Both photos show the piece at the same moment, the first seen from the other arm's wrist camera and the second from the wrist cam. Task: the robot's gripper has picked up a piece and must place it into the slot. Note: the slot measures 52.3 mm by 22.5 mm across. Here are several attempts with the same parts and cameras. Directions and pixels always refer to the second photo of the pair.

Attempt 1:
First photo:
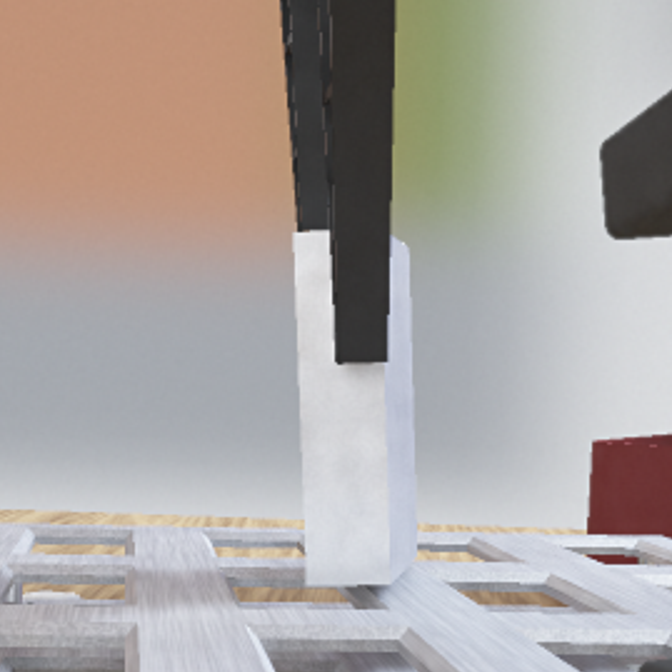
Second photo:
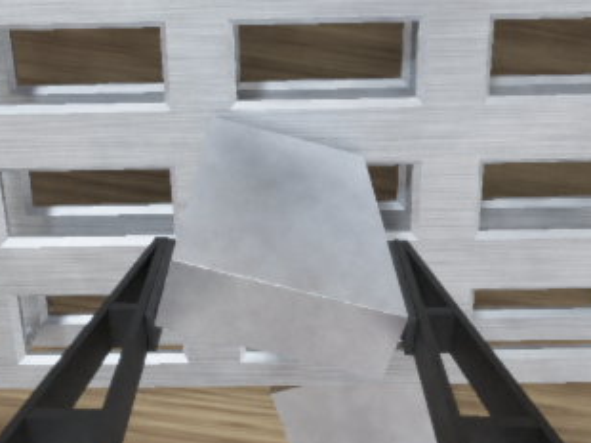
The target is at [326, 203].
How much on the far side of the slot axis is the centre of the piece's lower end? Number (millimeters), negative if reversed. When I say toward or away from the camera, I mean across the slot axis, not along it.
-16
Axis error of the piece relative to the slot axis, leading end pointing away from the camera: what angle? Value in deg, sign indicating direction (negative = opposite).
-4
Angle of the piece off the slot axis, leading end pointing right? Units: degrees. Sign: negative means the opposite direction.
1
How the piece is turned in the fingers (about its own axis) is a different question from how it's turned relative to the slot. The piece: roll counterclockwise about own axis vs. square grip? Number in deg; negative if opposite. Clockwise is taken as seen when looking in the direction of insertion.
-16
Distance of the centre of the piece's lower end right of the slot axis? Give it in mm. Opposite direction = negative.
-12
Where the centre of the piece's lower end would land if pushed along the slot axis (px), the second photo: [280, 157]

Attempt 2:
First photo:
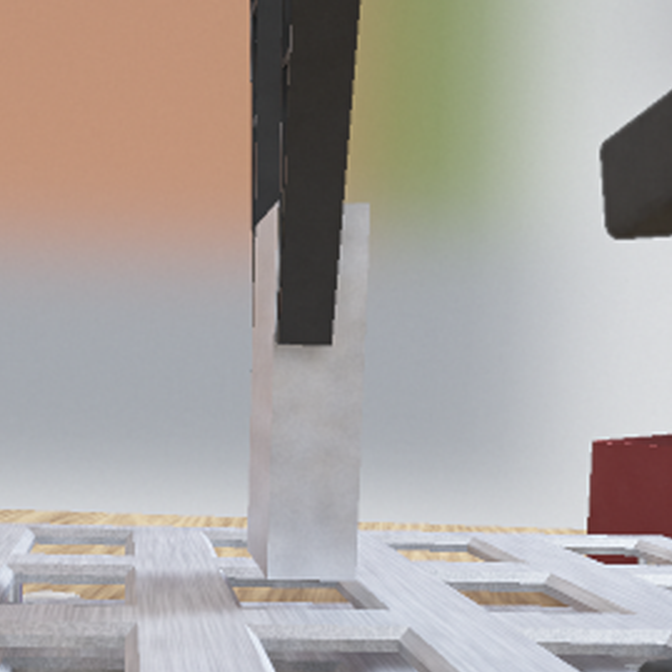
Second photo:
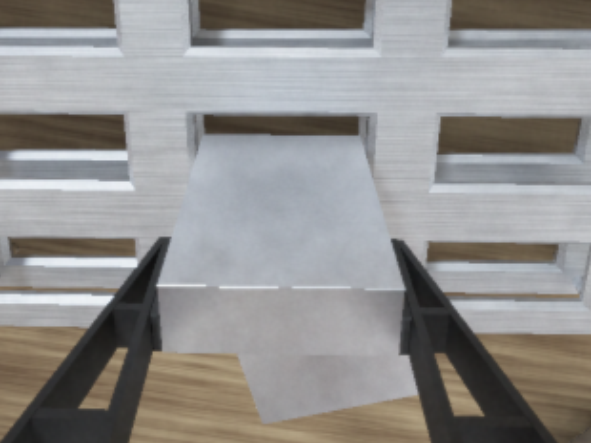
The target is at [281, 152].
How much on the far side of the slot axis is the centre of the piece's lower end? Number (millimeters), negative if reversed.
0
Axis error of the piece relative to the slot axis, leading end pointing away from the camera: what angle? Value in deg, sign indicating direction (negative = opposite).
0
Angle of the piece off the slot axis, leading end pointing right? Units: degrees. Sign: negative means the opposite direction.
0
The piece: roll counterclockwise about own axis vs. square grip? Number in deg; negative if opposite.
0
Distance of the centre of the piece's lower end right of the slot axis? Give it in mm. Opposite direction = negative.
0
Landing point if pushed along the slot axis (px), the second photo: [281, 152]
